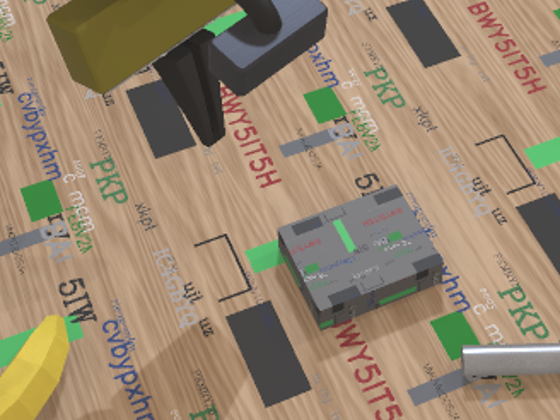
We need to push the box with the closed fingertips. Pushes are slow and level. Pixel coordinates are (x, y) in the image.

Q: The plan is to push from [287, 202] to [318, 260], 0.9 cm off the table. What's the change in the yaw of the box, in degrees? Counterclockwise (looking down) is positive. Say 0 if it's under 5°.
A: 24
